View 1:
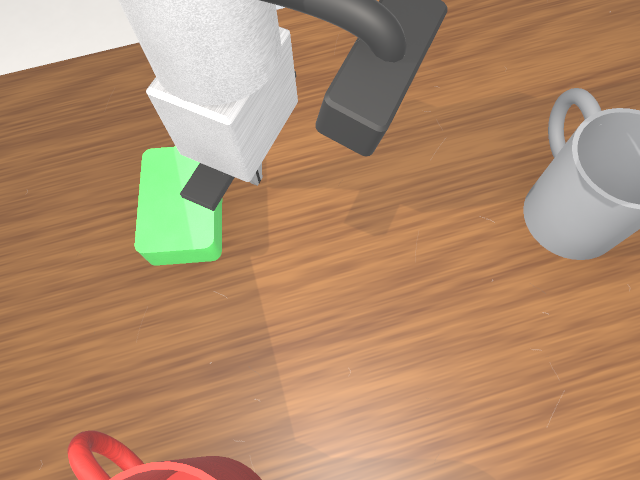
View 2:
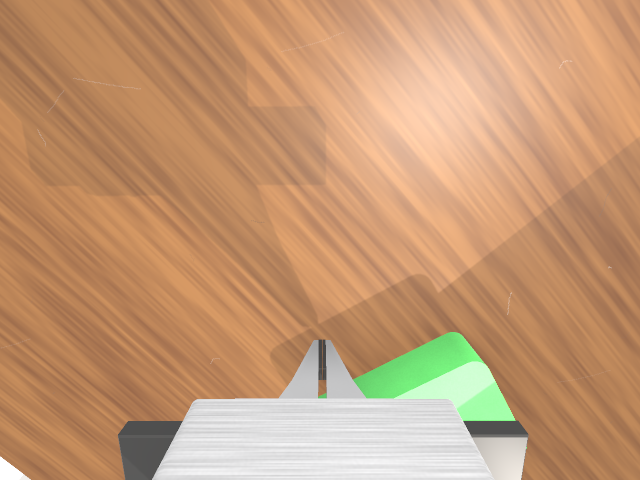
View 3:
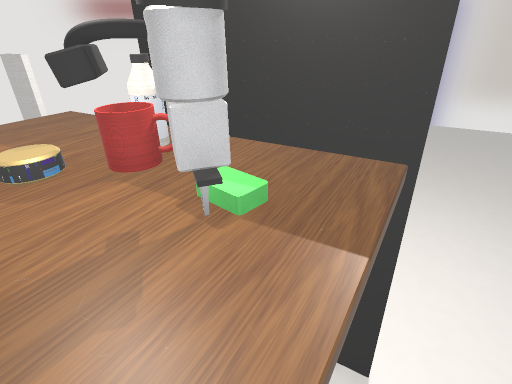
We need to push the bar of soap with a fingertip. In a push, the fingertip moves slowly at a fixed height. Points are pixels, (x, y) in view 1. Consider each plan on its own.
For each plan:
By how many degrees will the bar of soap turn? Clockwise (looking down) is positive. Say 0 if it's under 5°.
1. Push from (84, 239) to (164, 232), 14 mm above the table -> -18
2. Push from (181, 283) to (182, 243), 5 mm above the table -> 0
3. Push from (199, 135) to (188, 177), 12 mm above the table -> 0
